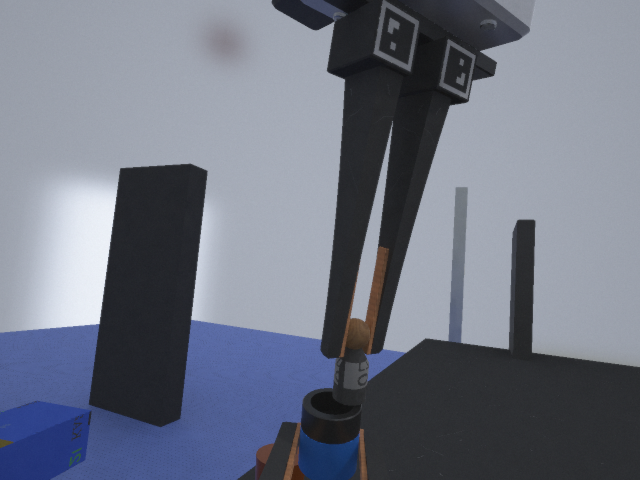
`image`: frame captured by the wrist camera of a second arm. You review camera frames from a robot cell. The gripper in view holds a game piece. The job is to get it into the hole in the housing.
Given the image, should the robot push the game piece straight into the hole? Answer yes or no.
No. Move the game piece 6 mm left and 3 mm to the near side. Then push it straight in.
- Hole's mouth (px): (332, 402)
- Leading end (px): (348, 397)
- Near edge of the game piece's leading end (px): (348, 405)
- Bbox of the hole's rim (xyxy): [310, 391, 353, 414]
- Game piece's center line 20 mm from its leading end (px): (353, 346)
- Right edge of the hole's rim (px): (353, 404)
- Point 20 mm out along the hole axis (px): (336, 350)
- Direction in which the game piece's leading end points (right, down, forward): [-0.08, 0.99, 0.12]
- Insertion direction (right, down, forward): [-0.07, 0.99, 0.11]
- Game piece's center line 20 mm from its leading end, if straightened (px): (353, 345)
